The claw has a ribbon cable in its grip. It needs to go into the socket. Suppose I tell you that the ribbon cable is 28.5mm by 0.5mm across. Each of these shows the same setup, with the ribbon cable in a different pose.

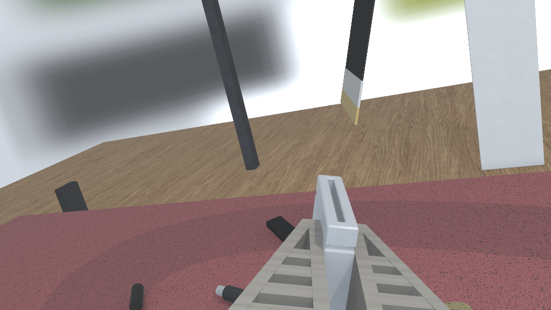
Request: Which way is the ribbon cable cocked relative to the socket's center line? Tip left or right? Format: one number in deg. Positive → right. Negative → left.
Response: 0.0

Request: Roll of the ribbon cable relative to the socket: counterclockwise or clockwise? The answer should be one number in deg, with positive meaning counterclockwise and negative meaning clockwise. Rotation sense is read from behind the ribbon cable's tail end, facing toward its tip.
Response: 0.0

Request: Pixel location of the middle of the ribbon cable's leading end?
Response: (347, 112)

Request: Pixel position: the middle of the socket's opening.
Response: (335, 197)

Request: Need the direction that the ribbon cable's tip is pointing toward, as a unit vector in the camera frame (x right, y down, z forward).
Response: [-0.09, 0.95, 0.30]

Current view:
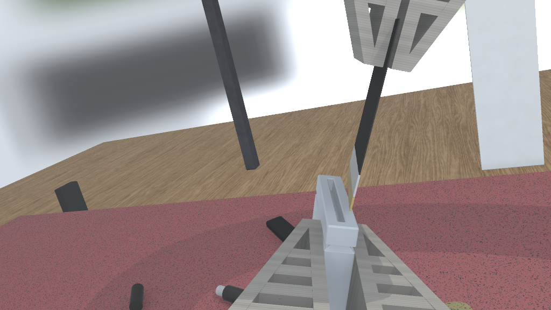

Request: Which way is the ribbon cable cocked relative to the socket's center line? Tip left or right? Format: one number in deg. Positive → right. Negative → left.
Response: -5.1

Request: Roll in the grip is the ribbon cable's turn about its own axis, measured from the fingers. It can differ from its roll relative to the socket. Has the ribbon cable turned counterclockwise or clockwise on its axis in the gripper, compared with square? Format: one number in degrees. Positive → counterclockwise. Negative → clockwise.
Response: -6.3

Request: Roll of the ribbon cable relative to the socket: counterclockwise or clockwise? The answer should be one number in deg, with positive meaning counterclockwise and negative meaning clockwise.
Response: -6.3

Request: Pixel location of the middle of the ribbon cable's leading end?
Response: (348, 190)

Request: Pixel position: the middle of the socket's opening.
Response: (335, 197)

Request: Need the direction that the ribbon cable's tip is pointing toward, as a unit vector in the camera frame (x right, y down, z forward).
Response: [-0.18, 0.94, 0.31]

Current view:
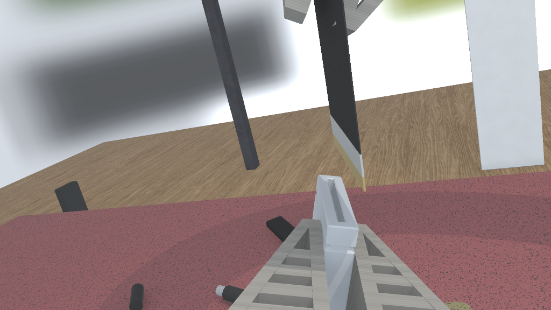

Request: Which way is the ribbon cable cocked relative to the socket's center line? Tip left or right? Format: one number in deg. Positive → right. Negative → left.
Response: 14.0

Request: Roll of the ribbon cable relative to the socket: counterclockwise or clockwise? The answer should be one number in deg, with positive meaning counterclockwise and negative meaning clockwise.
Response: 8.5

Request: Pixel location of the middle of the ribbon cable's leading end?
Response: (348, 165)

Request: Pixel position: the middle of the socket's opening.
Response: (335, 197)

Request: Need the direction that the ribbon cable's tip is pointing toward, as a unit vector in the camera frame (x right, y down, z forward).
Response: [0.19, 0.88, 0.43]

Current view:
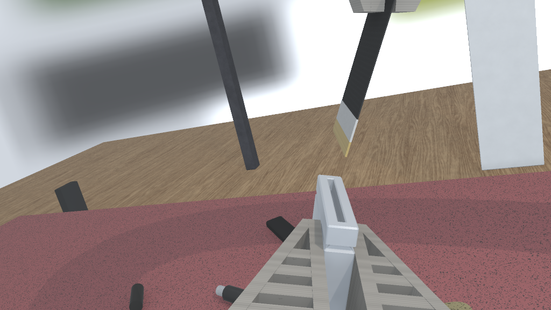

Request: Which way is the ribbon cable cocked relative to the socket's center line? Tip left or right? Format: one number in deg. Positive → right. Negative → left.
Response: -8.7

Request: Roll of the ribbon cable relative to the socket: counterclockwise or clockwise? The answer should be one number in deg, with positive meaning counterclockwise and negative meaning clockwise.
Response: 0.5

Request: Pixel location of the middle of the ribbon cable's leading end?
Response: (338, 142)

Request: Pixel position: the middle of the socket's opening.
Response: (335, 197)

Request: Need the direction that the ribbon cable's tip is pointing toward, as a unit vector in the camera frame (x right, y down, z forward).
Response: [-0.24, 0.93, 0.29]

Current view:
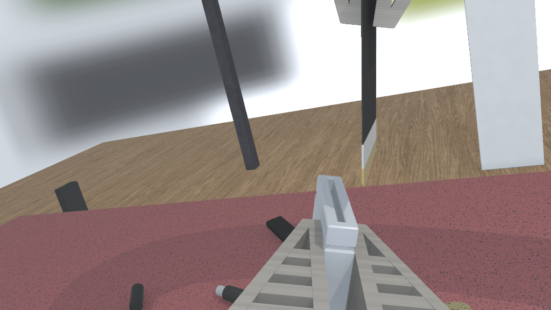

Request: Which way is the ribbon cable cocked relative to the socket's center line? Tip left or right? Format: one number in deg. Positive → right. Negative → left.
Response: 8.7

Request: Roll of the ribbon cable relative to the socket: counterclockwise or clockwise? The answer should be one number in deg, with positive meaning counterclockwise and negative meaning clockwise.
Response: -16.9

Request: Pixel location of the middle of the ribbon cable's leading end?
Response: (369, 165)

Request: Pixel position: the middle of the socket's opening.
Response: (335, 197)

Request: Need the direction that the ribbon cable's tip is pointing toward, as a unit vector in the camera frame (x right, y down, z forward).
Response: [0.07, 0.96, 0.29]

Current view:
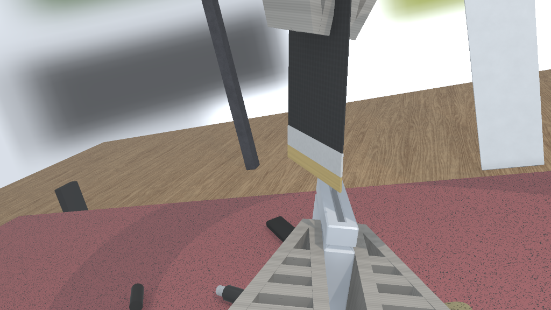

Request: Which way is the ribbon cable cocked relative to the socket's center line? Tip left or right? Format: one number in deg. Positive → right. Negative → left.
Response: 4.8

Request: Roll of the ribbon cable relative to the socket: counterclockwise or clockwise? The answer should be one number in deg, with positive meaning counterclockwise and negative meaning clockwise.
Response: 26.6

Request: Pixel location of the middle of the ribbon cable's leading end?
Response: (311, 172)

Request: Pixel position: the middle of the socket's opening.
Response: (335, 197)

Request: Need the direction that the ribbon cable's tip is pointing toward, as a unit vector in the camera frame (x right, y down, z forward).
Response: [0.00, 0.94, 0.33]

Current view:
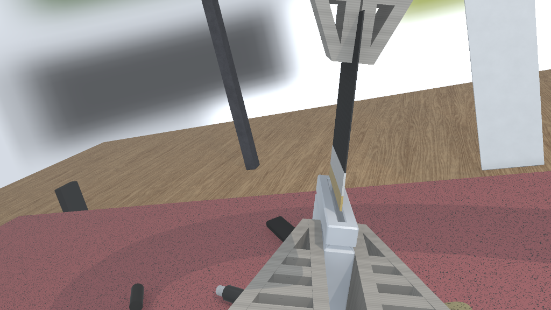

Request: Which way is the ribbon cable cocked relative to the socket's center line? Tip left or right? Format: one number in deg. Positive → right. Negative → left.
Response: 1.6

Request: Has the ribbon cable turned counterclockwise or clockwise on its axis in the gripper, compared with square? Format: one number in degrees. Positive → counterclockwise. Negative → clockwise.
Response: 0.0

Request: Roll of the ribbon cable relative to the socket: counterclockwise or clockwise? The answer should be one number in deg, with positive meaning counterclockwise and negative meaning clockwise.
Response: 0.0

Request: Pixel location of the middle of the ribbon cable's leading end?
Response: (334, 191)

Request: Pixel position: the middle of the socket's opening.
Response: (335, 197)

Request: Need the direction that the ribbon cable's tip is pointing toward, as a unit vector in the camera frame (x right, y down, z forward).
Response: [-0.07, 0.96, 0.27]

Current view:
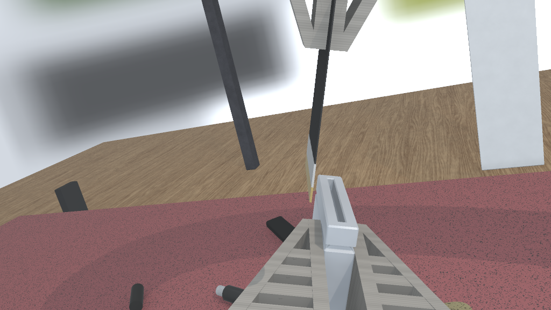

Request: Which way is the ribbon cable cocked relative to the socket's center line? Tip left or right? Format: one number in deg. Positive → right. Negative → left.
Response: 0.0

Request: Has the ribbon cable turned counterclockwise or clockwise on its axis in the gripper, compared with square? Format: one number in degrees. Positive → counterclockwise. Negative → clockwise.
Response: 0.1

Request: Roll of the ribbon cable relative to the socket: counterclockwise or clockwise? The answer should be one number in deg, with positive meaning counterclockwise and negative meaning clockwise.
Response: 0.1

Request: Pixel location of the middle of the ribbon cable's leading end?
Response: (307, 181)

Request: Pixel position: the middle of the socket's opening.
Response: (335, 197)

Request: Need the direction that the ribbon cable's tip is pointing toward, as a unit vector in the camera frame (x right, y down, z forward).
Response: [-0.09, 0.95, 0.30]
